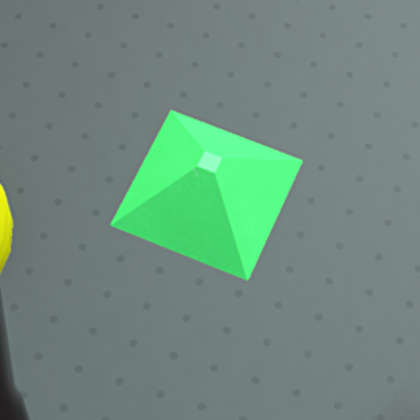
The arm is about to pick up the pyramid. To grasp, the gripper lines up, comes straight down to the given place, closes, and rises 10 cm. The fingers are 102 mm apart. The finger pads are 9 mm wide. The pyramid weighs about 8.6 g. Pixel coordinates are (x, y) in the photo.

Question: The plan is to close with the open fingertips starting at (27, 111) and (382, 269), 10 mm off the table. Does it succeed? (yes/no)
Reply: no
